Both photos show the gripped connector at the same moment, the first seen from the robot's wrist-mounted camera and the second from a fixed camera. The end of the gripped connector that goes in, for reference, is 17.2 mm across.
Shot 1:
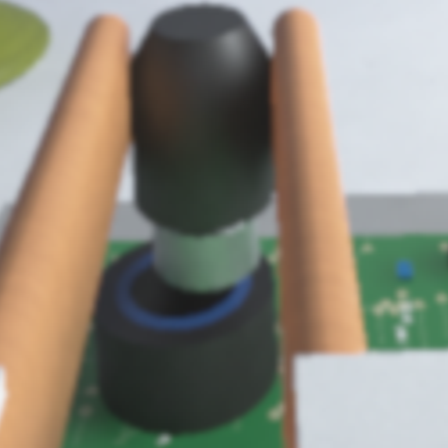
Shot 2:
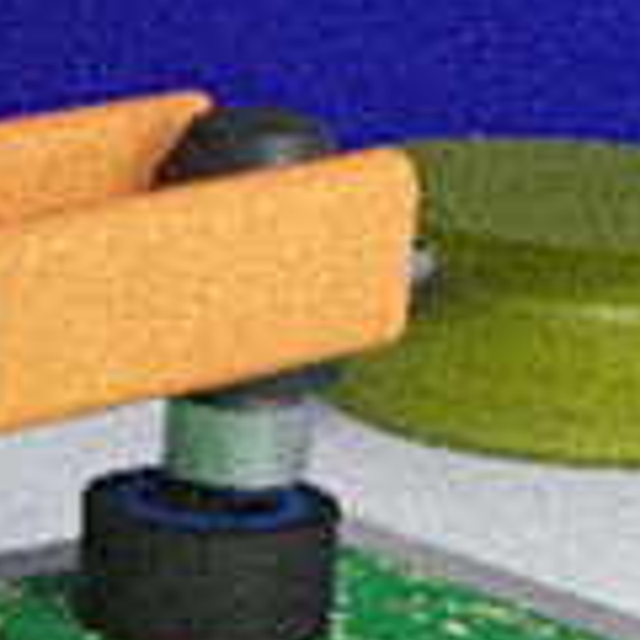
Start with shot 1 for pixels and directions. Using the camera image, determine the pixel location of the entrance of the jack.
[183, 284]

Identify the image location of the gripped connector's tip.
[207, 270]

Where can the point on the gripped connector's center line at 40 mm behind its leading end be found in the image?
[199, 39]

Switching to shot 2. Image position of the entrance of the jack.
[211, 498]

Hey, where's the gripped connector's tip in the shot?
[233, 484]

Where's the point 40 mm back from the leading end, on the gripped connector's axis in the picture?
[257, 148]

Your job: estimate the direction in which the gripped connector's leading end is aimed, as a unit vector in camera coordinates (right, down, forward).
[-0.08, 0.94, 0.32]

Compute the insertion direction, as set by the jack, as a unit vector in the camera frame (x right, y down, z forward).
[-0.07, 0.96, 0.28]

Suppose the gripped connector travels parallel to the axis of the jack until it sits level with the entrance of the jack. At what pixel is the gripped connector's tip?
[232, 508]

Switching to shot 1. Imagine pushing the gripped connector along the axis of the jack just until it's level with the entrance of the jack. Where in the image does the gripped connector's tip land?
[208, 285]

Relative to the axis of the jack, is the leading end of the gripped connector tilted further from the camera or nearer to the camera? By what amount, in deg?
further, 1 deg

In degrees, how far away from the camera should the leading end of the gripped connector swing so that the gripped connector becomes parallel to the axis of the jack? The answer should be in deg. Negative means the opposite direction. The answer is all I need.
-1

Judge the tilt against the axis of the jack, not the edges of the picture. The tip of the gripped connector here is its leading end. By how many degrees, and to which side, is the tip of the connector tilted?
2° to the left

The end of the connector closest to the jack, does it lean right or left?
It leans left.

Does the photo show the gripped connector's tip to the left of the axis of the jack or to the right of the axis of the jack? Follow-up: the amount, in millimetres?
right, 4.1 mm

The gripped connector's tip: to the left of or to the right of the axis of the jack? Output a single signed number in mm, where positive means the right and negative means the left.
4.1

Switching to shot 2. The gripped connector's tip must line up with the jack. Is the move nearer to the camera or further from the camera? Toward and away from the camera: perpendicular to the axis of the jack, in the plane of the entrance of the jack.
further
